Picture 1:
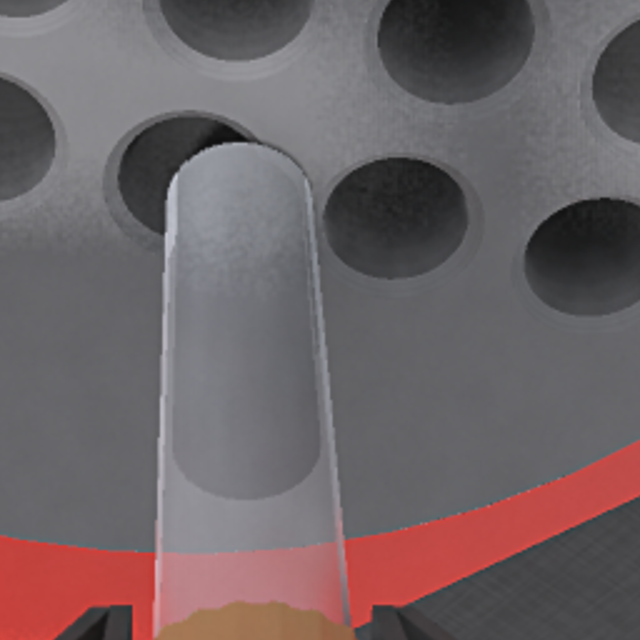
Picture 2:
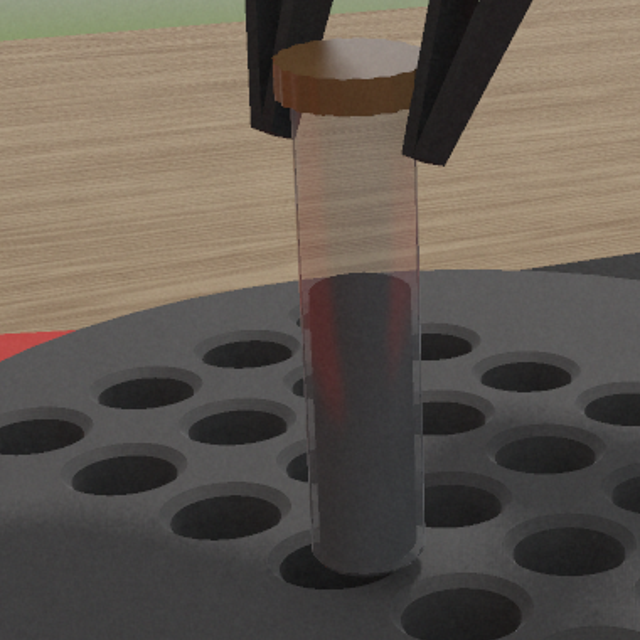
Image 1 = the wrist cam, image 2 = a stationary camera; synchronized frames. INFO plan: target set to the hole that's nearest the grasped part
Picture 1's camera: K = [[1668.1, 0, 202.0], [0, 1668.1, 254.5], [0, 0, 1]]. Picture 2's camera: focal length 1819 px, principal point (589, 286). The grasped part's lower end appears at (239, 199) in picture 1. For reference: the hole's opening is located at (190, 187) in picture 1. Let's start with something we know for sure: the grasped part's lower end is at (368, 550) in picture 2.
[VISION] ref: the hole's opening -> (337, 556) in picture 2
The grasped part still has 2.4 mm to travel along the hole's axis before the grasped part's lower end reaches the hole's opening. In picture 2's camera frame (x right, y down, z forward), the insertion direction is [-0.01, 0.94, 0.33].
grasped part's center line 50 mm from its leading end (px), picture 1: (248, 500)
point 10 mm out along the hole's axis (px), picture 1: (187, 233)
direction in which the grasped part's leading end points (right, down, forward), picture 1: [0.00, -0.60, 0.80]
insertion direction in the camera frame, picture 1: [0.03, -0.56, 0.83]
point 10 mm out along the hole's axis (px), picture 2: (334, 497)
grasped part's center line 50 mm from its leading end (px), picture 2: (358, 243)
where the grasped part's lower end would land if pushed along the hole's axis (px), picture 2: (369, 564)
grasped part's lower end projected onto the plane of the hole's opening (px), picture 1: (239, 188)
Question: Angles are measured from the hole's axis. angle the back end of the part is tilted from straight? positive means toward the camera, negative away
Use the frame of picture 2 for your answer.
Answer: +3°
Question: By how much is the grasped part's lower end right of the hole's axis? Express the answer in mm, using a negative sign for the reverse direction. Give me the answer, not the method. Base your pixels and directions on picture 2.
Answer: 4.8
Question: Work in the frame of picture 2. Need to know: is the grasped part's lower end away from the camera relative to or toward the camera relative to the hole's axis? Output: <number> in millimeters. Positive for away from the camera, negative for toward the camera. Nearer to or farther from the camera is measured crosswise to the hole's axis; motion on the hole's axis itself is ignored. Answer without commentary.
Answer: -3.3
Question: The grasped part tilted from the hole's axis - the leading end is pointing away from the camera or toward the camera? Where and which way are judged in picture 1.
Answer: toward
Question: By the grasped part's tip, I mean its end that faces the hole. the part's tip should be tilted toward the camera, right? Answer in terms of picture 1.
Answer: no
